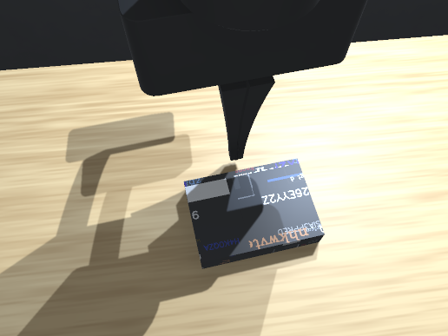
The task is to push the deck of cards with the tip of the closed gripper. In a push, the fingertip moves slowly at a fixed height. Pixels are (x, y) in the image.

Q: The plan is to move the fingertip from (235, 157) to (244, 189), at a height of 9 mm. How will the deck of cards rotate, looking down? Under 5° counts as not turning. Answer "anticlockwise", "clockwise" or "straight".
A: straight
